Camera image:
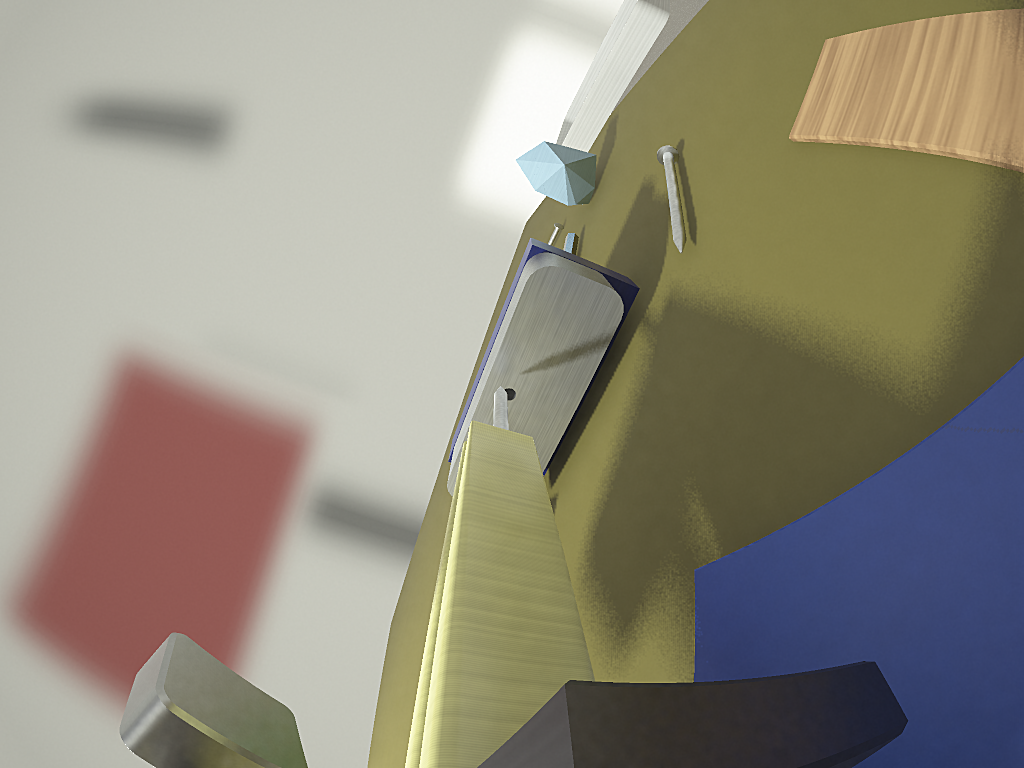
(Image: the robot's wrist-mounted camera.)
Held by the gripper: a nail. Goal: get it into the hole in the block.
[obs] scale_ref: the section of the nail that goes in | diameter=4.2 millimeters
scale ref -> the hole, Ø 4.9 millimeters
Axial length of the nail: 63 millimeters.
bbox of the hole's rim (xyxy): [501, 388, 516, 400]
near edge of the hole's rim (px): (509, 388)

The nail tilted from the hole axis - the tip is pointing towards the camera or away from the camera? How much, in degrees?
away, 3°
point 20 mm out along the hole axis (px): (508, 425)
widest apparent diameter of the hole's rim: 14 px
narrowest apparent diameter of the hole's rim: 12 px
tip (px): (500, 387)
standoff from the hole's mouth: 4.6 mm
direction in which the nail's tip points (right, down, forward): [-0.02, -0.41, 0.91]

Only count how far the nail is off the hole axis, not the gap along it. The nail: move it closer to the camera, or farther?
Farther

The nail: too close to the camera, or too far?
Too close
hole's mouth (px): (509, 394)
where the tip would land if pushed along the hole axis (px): (501, 380)
